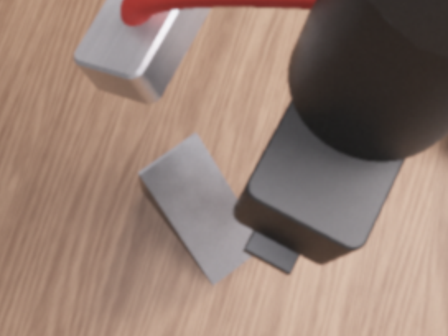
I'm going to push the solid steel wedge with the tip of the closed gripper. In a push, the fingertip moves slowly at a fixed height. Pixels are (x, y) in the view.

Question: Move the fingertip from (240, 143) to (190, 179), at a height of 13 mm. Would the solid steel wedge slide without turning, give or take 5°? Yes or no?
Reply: No
